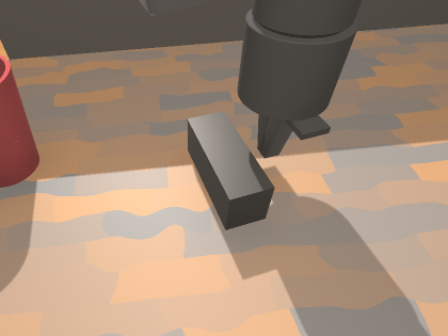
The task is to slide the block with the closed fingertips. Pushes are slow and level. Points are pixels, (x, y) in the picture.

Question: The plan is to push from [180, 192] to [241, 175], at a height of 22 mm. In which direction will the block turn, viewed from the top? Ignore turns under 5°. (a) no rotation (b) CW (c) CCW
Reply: c

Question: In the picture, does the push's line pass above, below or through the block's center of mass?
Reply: Below it

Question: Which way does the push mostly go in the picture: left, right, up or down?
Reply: right
